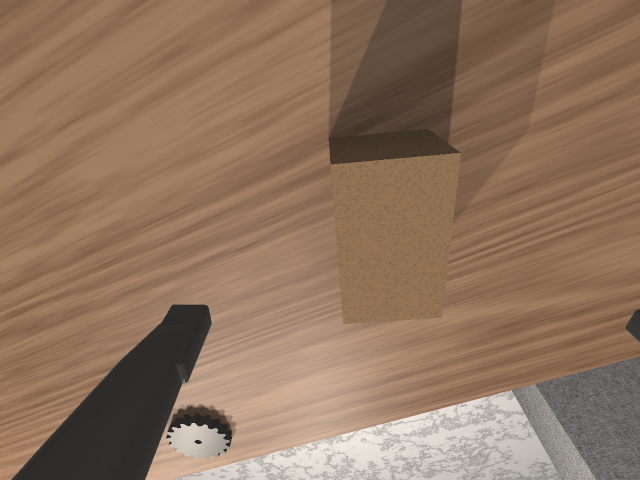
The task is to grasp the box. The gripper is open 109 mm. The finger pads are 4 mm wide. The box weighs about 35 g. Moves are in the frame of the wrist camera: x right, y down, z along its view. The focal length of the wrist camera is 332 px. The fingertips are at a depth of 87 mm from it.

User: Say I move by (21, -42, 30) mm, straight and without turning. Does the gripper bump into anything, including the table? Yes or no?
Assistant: No

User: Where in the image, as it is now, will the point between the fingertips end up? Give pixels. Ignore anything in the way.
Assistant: (454, 177)

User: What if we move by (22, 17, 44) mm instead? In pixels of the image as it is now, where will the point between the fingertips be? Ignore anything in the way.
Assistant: (441, 334)

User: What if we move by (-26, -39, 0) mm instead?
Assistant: (319, 165)
